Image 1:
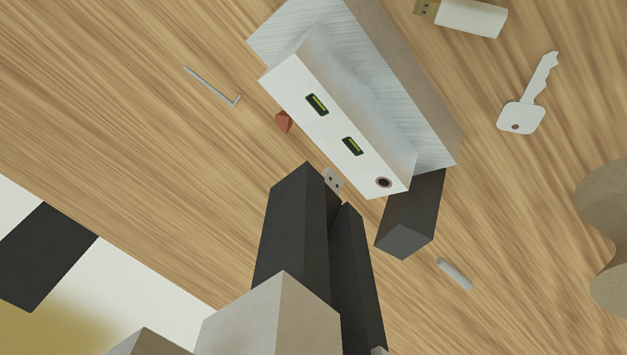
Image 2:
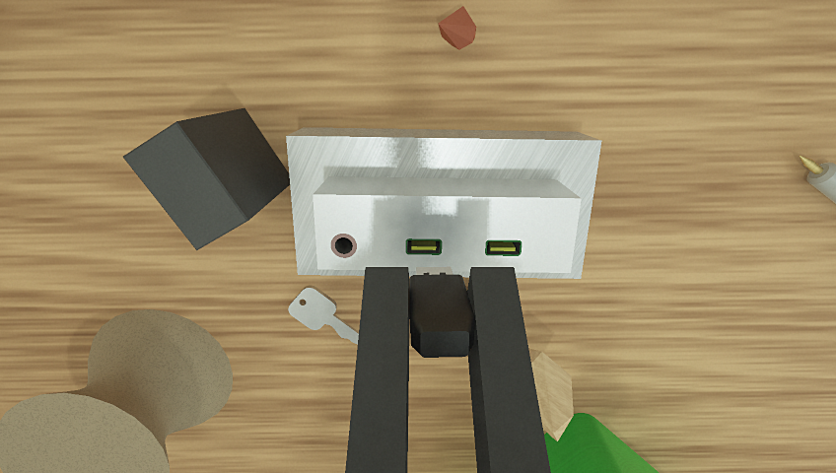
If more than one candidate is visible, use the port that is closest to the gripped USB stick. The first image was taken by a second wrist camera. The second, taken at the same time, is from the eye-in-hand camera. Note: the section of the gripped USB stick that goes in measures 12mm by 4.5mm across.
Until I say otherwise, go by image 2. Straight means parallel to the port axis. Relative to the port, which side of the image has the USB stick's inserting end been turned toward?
Left

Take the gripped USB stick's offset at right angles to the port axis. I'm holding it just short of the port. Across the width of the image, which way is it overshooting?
To the right.

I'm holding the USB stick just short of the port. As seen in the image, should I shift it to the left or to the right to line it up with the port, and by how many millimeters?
To the left, 3 mm
